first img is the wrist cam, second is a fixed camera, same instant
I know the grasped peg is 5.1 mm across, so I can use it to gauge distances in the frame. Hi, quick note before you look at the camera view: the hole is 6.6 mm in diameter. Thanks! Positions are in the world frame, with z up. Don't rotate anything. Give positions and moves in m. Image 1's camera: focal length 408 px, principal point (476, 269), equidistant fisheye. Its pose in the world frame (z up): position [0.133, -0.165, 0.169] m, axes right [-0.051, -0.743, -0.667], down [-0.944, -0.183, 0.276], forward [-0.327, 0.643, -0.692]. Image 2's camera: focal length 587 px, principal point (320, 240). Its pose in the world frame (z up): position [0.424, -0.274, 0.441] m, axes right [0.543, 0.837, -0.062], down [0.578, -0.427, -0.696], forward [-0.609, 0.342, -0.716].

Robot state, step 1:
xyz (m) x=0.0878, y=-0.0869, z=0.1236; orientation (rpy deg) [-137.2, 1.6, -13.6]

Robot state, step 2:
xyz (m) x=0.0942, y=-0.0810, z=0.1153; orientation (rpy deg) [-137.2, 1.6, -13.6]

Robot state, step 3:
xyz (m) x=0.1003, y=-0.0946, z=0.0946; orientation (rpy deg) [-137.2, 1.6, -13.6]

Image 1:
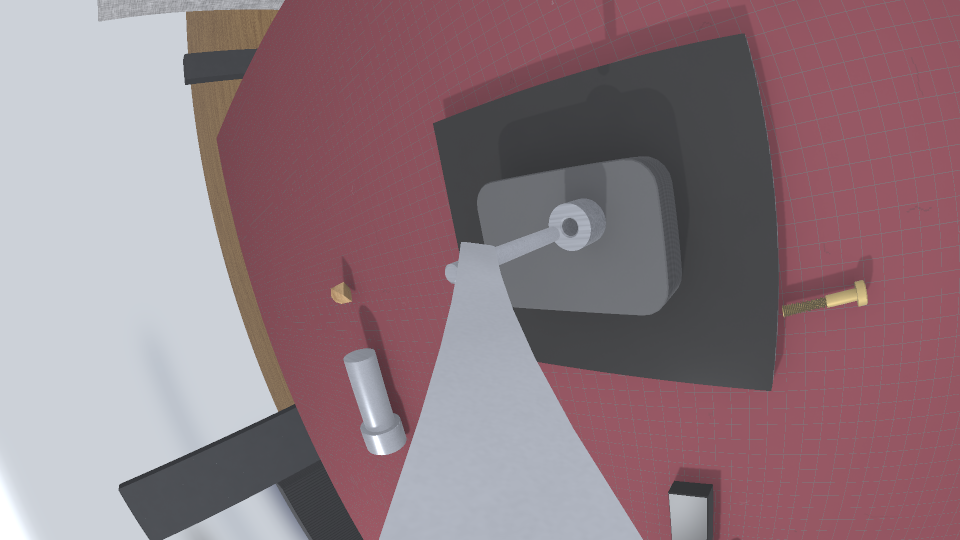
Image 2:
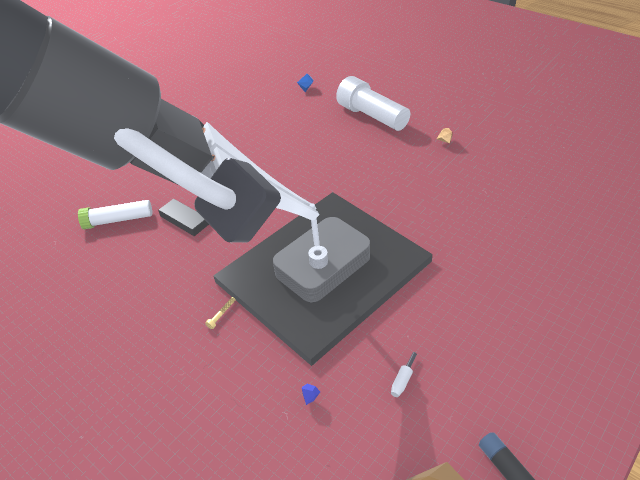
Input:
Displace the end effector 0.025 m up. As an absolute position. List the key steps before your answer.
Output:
Now at x=0.1003, y=-0.0946, z=0.0946
Move by x=0.0000, y=0.0000, z=0.0250
x: 0.1003 + 0.0000 = 0.1003
y: -0.0946 + 0.0000 = -0.0946
z: 0.0946 + 0.0250 = 0.1196
Answer: x=0.1003, y=-0.0946, z=0.1196

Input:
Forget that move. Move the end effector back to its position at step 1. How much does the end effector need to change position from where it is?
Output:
x=-0.0125, y=0.0077, z=0.0290

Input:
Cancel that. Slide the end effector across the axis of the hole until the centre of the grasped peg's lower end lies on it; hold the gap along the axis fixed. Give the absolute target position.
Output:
x=0.1003, y=-0.0945, z=0.0946
